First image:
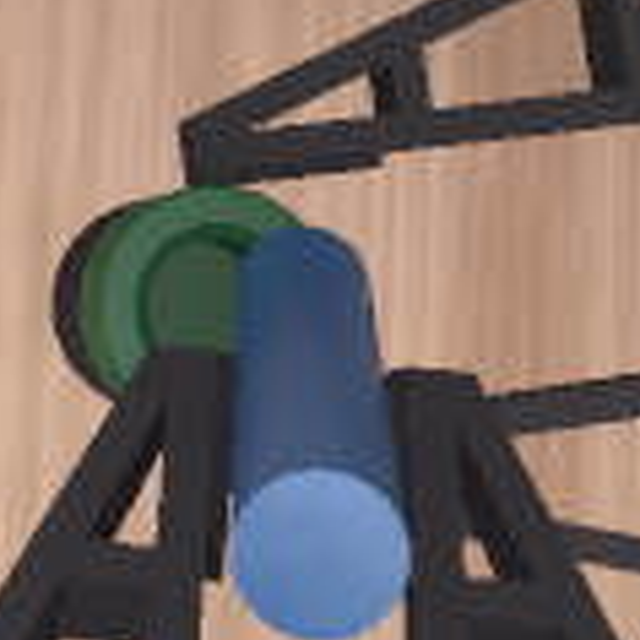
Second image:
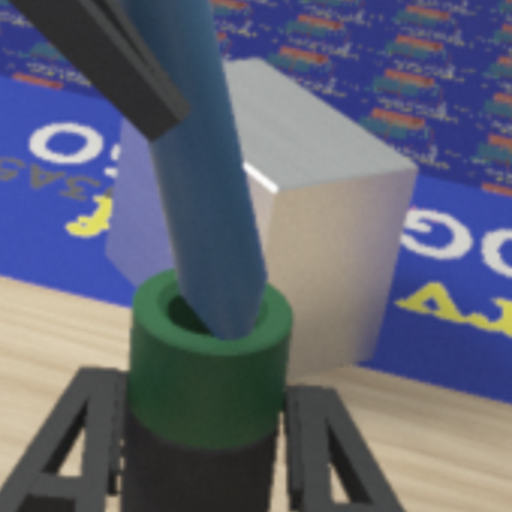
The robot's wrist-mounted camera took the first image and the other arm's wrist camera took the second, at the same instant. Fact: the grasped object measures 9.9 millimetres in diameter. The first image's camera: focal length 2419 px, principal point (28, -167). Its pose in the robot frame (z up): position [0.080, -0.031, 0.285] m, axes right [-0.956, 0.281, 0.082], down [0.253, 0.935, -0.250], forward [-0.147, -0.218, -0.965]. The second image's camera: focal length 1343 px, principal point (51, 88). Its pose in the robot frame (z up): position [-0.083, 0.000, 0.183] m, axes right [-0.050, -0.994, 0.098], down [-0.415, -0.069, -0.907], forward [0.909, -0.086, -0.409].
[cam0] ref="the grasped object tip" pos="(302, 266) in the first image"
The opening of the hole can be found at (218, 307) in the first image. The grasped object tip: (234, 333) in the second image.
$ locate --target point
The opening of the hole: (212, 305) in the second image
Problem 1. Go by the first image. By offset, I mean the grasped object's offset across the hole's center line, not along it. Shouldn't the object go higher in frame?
No

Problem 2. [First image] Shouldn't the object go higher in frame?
No

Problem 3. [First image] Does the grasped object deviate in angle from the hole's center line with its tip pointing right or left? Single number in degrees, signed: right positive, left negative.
10

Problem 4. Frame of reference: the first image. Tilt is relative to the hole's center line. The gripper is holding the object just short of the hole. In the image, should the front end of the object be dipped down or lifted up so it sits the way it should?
down

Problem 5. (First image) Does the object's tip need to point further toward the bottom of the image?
Yes

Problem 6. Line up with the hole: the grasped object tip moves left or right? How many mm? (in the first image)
Left, 6.4 mm

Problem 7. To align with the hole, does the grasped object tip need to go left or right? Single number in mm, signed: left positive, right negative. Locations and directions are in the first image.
6.4
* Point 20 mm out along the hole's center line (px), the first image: (267, 310)
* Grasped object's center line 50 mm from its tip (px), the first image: (317, 530)
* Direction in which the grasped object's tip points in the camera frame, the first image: [0.09, -0.12, 0.99]
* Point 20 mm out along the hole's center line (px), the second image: (227, 151)
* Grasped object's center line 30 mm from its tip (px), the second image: (178, 73)
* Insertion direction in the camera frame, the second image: [-0.03, 0.91, 0.40]
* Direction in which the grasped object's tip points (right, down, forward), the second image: [0.22, 0.96, 0.16]
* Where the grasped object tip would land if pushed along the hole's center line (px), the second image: (234, 339)
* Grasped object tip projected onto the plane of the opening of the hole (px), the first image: (299, 266)

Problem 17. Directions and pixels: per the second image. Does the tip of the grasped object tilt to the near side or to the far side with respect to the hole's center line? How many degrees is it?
Near side, 12°
